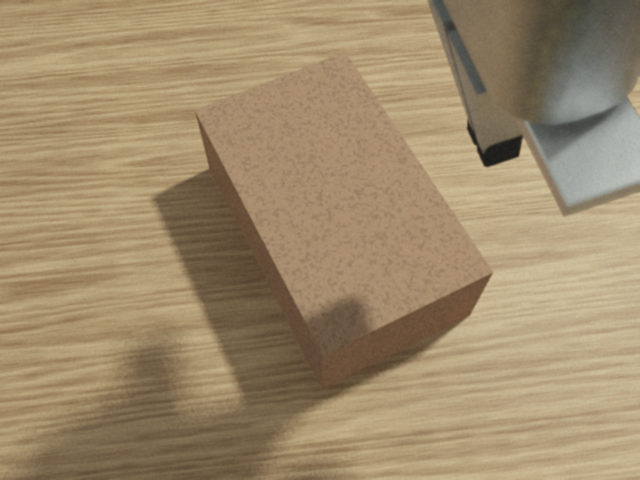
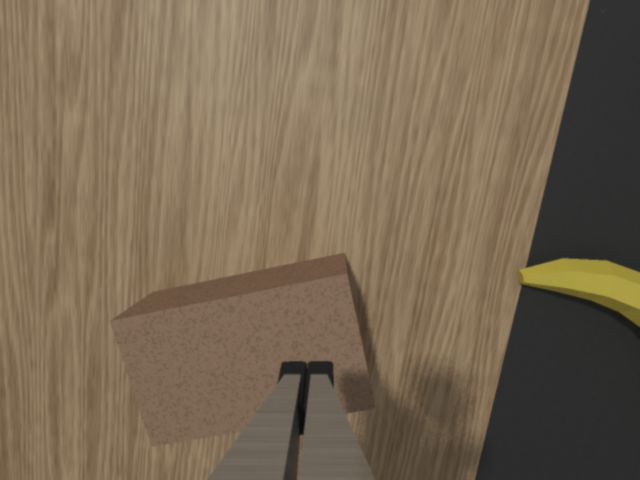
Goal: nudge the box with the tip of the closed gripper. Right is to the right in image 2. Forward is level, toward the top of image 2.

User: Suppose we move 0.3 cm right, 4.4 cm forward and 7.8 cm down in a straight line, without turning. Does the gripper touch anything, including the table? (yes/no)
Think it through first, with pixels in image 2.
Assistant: Path of the gripper's tip: (307, 375) to (323, 215)
Height above the table: 12.9 cm to 5.1 cm
Nothing is in the way.
Answer: no
